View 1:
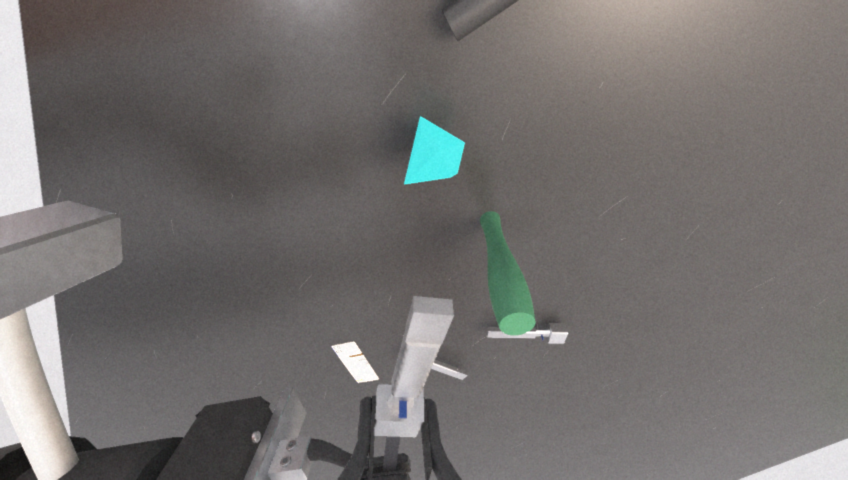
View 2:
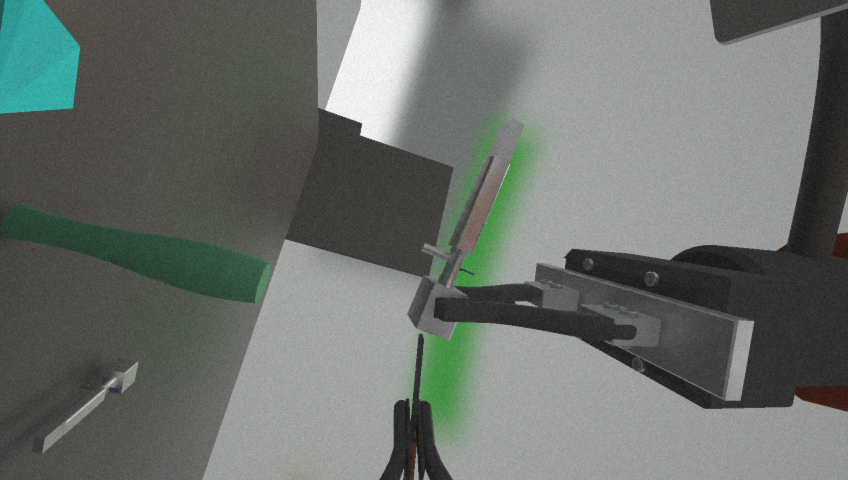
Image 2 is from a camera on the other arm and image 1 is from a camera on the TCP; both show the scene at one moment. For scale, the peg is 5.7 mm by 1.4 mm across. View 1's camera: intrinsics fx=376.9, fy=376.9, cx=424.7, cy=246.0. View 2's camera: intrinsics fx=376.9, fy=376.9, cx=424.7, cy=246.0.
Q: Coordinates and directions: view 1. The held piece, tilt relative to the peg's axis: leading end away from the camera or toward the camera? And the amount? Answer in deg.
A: 18.3 degrees away
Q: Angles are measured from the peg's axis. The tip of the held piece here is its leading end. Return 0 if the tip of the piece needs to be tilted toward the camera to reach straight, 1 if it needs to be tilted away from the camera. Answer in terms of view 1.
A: 0
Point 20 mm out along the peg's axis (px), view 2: (426, 280)
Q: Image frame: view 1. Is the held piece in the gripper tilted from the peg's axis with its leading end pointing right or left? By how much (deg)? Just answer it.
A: 4.5 degrees left
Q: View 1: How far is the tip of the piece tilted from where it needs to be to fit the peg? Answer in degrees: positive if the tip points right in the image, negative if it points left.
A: -4.5°
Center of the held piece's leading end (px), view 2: (427, 326)
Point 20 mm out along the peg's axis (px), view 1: (400, 385)
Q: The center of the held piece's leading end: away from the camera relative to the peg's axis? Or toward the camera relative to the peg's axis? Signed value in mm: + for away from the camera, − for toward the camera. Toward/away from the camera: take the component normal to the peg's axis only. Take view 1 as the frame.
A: -1.7
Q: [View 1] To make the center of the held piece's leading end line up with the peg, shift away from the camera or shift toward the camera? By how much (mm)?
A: 1.7 mm away
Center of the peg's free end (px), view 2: (421, 336)
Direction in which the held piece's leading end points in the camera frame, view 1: [-0.18, 0.69, 0.70]
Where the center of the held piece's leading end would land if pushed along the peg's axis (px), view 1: (394, 425)
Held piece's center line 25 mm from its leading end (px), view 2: (455, 260)
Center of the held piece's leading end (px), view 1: (394, 419)
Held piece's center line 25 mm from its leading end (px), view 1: (404, 392)
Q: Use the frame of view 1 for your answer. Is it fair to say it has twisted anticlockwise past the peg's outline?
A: Yes
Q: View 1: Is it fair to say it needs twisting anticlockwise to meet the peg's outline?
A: No
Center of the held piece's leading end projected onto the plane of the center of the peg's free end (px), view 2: (426, 337)
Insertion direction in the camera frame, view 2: [-0.09, 0.99, 0.11]
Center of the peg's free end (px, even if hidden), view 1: (395, 421)
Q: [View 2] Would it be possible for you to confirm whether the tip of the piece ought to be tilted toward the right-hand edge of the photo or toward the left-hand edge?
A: It ought to be tilted toward the right-hand edge.
